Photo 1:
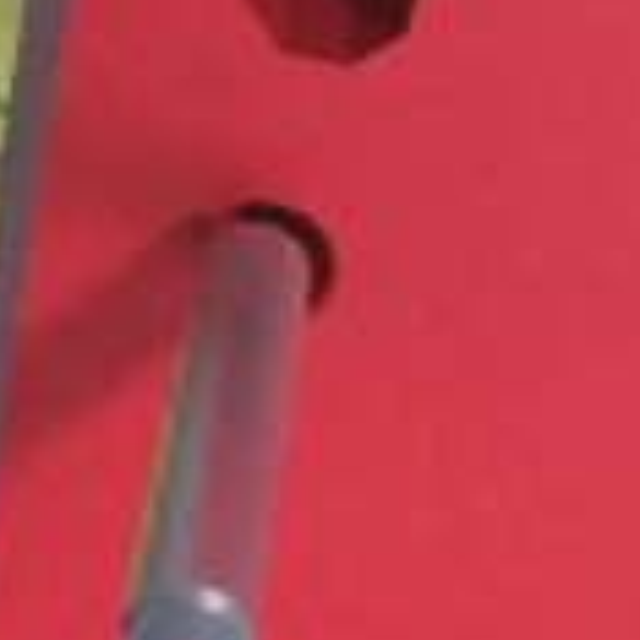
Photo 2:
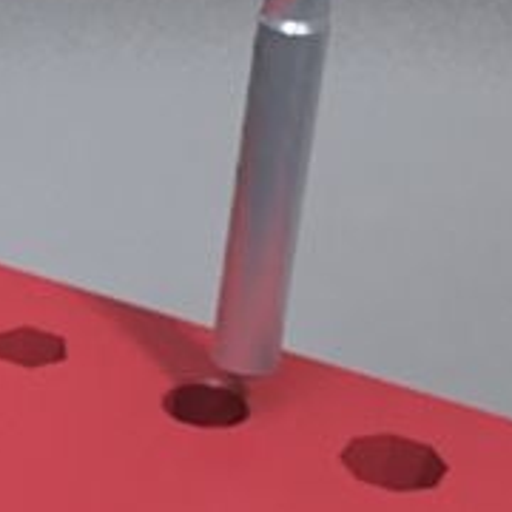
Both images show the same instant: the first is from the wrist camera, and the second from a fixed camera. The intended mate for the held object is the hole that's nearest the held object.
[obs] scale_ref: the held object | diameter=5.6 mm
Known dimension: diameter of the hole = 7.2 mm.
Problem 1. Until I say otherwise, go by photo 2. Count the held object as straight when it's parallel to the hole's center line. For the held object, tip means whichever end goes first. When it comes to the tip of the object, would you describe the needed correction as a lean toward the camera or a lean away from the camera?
Away
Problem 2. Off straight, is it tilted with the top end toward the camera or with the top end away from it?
Top away
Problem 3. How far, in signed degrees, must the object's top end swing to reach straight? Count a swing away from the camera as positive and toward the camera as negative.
-2°
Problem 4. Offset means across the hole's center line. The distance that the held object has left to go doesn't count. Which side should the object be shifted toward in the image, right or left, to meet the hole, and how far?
Left, 2.7 mm
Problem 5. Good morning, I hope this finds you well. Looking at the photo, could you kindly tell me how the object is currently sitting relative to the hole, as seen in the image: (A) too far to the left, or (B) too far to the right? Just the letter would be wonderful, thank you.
B
